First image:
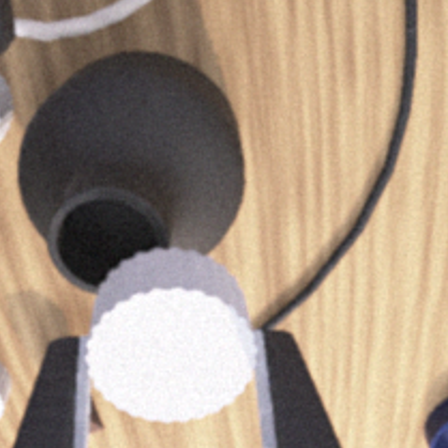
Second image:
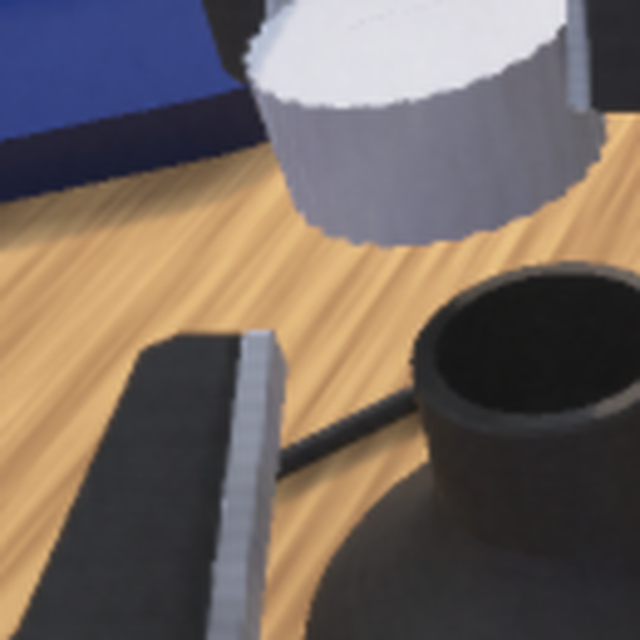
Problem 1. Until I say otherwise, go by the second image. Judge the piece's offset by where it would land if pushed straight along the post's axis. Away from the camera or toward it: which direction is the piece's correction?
Toward the camera.
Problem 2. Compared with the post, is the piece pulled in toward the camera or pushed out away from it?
Pushed out
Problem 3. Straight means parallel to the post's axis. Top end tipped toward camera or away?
away
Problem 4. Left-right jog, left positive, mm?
-7.6 mm
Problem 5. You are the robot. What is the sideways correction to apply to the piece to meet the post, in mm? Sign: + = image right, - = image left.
+7.6 mm
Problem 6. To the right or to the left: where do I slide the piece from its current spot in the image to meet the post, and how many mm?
To the right, 7.6 mm
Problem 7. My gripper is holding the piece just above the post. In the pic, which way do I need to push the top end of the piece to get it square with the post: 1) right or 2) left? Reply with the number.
1
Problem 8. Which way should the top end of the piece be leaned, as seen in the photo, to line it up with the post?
Right
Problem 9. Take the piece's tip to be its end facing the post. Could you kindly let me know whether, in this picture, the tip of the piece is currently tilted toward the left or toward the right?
The tip is tilted toward the right.
